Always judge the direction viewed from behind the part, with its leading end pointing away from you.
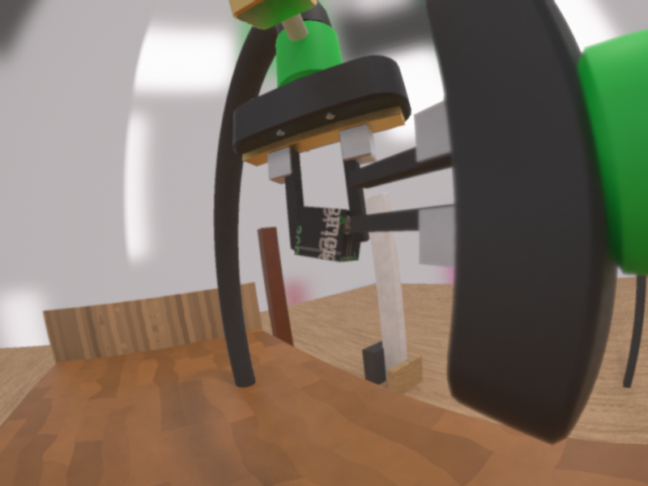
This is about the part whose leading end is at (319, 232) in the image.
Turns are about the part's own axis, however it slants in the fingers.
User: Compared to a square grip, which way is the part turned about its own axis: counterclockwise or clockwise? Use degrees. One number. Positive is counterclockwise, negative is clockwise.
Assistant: +14
